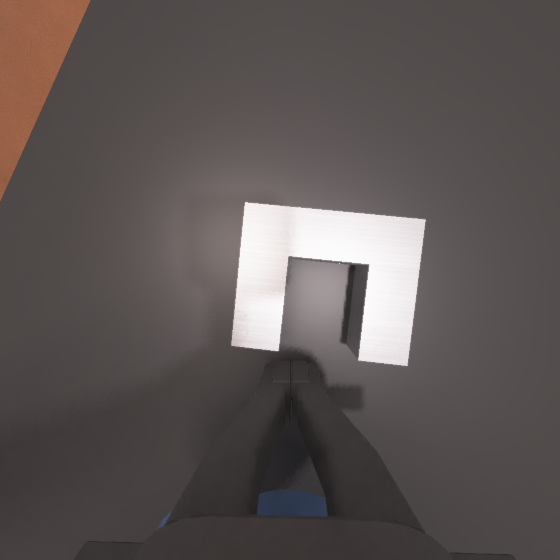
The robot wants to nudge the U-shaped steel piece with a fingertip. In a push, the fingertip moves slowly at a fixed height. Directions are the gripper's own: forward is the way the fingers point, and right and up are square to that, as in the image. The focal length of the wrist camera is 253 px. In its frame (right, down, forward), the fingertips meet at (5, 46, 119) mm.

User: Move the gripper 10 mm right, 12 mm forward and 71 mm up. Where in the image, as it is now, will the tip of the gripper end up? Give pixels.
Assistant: (310, 223)

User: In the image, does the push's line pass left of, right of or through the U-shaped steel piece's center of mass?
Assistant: Left of it

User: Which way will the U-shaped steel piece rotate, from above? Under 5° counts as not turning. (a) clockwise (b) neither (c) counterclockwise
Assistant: a
